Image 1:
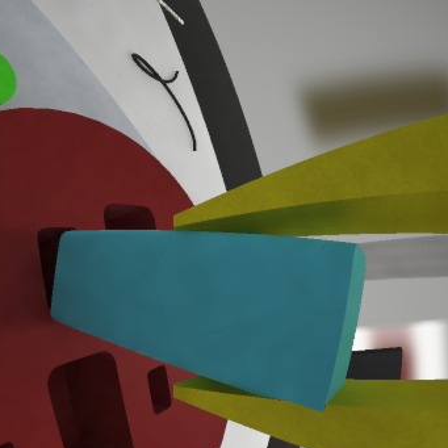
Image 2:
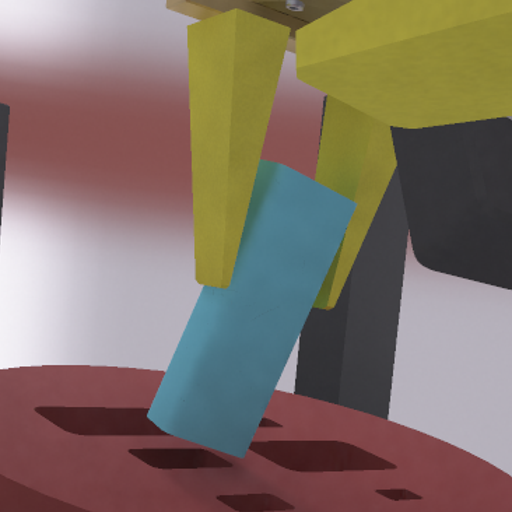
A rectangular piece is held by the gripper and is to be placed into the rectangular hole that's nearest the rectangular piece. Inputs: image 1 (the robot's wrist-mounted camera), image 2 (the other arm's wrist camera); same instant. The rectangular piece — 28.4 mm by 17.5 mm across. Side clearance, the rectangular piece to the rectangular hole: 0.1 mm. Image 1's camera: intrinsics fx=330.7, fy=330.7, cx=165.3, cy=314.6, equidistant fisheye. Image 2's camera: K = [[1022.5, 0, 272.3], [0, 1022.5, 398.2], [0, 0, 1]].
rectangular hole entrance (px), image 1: [64, 268]
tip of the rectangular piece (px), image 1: [78, 277]
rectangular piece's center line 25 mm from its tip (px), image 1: [130, 287]
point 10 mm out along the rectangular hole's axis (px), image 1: [82, 263]
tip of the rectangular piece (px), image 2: [195, 437]
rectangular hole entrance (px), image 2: [181, 458]
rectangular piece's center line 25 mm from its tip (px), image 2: [230, 358]
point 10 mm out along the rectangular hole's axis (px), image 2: [187, 425]
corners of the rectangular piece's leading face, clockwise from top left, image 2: [143, 413], [223, 441], [247, 460], [164, 432]
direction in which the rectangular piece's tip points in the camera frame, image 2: [-0.41, 0.91, 0.09]
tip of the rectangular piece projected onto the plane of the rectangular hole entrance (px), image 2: [191, 457]
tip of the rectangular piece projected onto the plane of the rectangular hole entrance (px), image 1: [67, 280]

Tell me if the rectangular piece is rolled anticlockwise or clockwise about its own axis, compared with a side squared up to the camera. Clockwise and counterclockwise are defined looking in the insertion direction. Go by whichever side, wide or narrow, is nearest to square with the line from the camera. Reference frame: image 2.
anticlockwise

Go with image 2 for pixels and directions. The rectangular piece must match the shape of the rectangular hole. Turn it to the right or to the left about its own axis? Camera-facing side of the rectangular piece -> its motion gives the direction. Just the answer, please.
right

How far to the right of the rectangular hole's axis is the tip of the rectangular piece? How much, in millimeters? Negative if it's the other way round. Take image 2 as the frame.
3.0

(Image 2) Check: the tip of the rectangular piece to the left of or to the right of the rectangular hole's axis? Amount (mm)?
right, 3.0 mm

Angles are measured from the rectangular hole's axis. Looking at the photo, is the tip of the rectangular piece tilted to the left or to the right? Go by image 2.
To the left.

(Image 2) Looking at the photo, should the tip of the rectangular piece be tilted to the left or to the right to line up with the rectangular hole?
To the right.

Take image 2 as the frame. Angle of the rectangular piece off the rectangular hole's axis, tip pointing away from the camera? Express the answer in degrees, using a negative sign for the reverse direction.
-5

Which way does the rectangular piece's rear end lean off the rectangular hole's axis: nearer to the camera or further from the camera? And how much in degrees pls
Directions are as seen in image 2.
further, 5 deg

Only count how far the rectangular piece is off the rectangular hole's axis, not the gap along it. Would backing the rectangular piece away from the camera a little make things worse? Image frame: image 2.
Yes

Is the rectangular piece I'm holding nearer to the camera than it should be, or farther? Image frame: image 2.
It's farther than it should be.

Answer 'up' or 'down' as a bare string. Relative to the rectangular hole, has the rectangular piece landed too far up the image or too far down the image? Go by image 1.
down

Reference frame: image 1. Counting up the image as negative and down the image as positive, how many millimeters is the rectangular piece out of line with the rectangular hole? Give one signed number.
+4.0 mm
